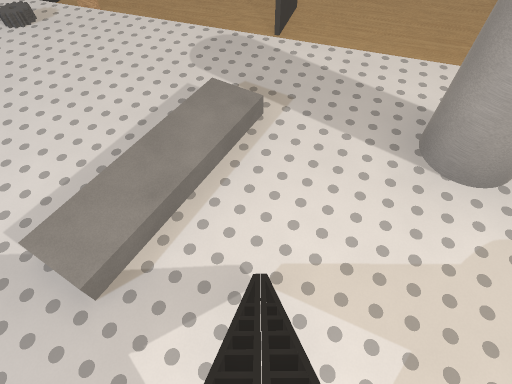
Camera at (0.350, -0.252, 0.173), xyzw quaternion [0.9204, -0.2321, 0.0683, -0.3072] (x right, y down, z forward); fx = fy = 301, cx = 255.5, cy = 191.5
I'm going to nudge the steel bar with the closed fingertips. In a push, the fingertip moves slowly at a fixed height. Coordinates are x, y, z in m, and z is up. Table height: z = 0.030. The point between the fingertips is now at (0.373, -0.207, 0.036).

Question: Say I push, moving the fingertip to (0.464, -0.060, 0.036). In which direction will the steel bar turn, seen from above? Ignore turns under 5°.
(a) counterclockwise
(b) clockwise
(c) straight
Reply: c
